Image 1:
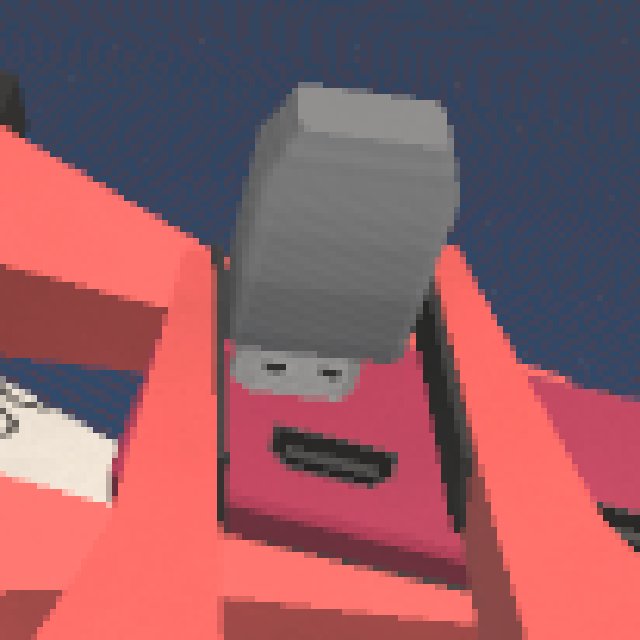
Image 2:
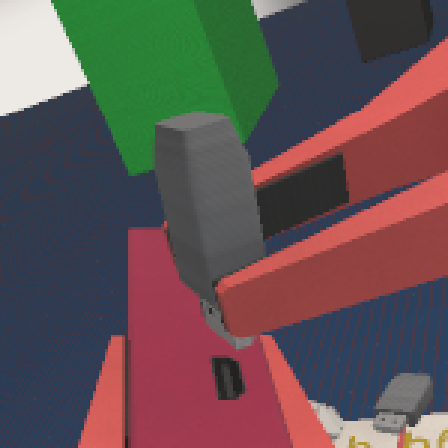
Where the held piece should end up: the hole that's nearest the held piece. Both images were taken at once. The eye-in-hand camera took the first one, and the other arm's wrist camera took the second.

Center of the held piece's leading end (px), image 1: (292, 383)
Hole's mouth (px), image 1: (331, 458)
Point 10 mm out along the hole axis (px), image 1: (338, 411)
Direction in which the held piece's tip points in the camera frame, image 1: [-0.18, 0.73, 0.66]
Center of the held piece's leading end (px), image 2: (233, 333)
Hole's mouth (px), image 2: (228, 377)
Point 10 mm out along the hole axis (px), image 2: (231, 331)
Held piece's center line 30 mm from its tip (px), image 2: (199, 164)
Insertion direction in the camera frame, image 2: [0.00, 0.85, 0.53]
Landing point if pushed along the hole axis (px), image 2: (228, 393)
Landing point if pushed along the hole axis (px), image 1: (286, 442)
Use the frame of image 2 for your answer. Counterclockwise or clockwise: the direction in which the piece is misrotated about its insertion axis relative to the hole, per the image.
counterclockwise
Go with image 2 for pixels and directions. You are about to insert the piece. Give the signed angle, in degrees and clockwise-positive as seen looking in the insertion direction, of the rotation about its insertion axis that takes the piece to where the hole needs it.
+16.2°
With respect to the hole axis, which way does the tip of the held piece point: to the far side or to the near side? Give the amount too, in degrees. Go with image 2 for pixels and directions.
Near side, 4.3°
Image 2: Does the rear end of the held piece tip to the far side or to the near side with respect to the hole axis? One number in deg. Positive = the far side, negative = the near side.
4.3
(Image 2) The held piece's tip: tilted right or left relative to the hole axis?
Right
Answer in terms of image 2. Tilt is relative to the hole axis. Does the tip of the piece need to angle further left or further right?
Further left
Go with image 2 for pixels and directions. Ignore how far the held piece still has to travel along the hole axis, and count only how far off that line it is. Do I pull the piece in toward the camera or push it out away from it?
Push it out away from the camera, 5.6 mm.
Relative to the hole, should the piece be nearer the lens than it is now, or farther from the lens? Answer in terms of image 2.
Farther
